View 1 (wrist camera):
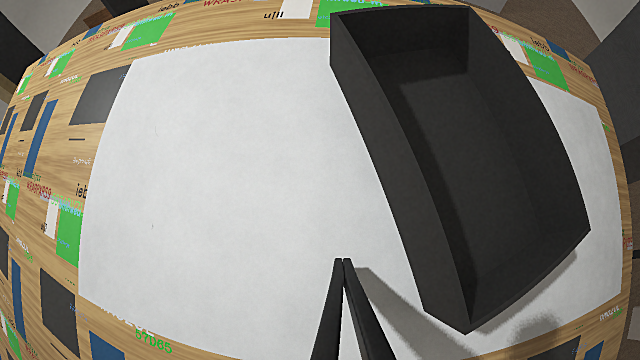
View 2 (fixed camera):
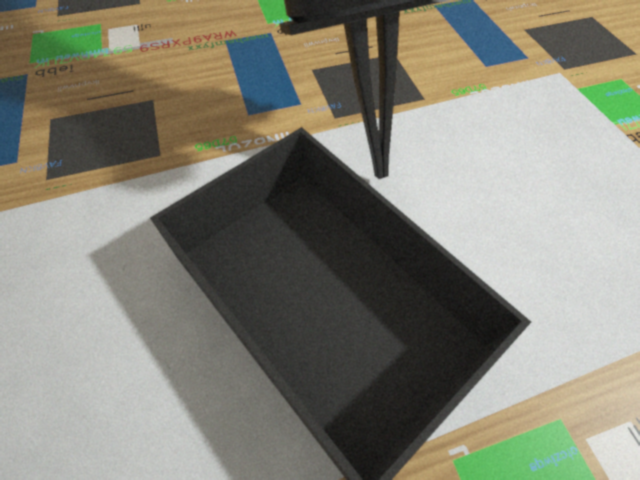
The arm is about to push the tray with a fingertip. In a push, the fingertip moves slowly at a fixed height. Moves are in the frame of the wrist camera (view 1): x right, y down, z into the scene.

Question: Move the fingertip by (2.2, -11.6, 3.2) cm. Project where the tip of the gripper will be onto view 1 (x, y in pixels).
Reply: (368, 89)

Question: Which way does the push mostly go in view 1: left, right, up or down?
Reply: up

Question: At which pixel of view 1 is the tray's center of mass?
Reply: (462, 139)

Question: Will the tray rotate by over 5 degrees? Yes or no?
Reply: Yes
